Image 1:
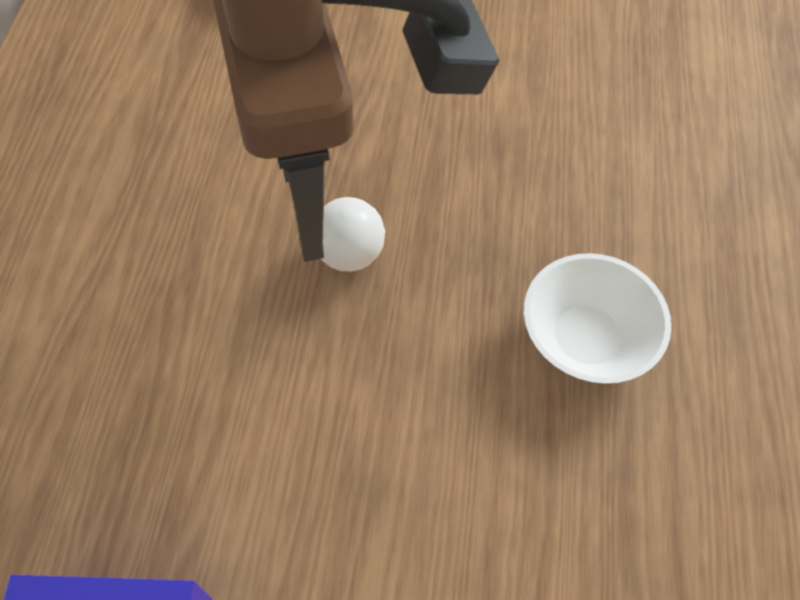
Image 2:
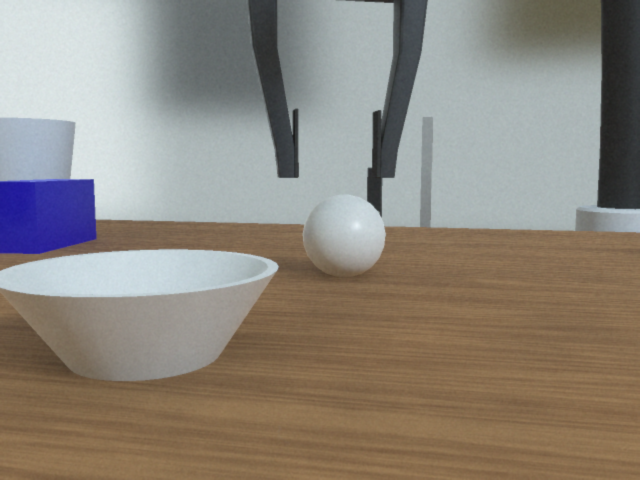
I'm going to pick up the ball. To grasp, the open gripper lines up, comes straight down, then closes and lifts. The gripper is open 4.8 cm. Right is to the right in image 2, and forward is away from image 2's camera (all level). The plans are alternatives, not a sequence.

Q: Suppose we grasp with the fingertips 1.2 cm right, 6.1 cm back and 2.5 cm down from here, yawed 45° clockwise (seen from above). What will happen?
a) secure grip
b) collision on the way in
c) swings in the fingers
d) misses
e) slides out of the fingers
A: b

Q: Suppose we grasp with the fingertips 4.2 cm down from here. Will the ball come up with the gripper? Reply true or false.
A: false

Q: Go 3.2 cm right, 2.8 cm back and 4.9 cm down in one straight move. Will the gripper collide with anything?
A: Yes.

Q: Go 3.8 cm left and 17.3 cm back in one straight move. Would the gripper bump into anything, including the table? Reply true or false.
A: false

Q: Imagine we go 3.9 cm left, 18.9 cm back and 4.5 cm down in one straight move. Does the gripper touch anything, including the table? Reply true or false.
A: true
